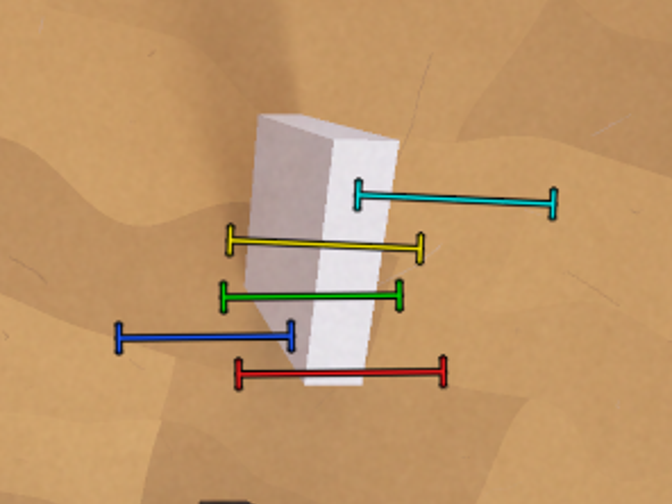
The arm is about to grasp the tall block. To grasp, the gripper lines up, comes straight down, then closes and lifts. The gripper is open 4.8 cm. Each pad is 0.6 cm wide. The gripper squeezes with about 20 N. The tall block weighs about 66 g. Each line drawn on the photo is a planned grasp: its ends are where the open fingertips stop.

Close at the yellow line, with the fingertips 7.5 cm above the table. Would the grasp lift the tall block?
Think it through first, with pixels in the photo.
Open fingertips: [230, 240] and [420, 248]
Way in: clear.
The fingers overlap it by 1.9 cm from their tips.
Width at the pads: 1.4 cm
Once gripped, the pads press on it head-on.
Weight: about 66 g
Center of mass: [302, 231], 0.2 cm horizontally from the middle of where it's gripped
The pads can hold that.
Answer: Yes.
